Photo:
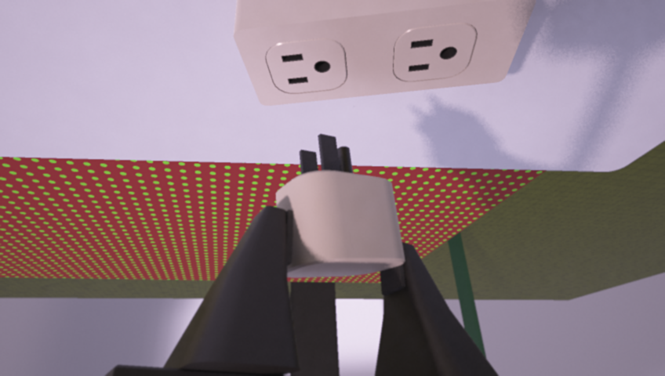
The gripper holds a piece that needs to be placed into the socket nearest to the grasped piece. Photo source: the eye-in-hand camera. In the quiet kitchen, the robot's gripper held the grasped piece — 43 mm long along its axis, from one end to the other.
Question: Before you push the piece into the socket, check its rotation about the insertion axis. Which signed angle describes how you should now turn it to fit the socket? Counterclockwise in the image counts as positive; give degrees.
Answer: +38°
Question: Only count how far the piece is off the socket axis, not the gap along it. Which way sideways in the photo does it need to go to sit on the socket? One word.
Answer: left
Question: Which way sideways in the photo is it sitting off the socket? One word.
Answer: right
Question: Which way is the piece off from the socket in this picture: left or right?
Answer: right
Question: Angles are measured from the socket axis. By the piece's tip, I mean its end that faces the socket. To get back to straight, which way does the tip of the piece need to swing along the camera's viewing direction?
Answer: Away from the camera
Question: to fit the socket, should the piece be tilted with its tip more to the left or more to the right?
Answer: right
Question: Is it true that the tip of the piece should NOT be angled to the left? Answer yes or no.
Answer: yes
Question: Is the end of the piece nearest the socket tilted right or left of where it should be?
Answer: left
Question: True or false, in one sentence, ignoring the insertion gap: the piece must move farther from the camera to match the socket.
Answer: True, it must move farther from the camera.
